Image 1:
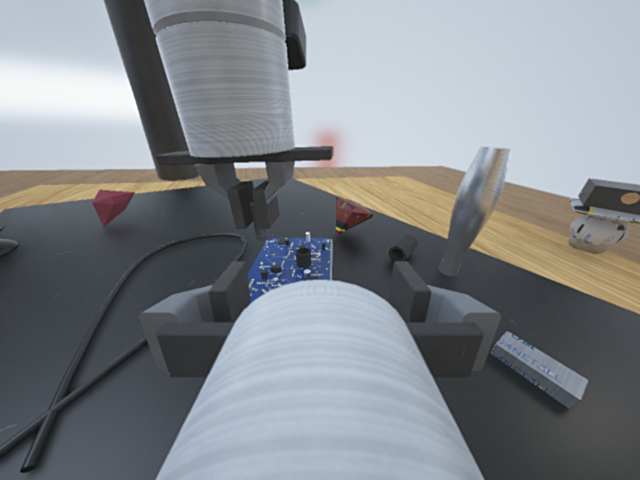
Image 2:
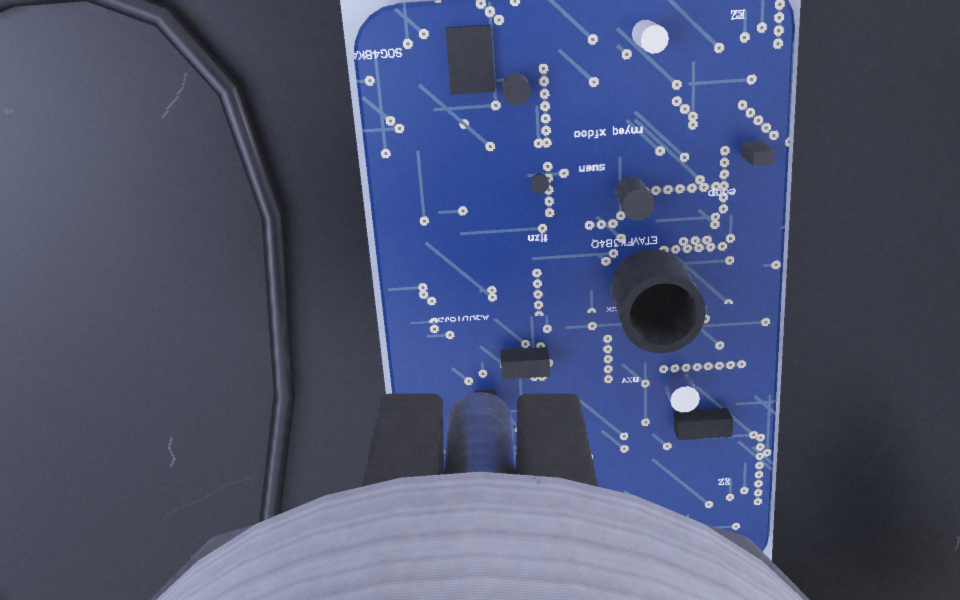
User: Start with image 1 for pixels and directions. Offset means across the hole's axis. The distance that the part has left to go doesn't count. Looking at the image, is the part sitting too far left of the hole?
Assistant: Yes
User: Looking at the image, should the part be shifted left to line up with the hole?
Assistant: No
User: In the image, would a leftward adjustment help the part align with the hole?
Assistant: No
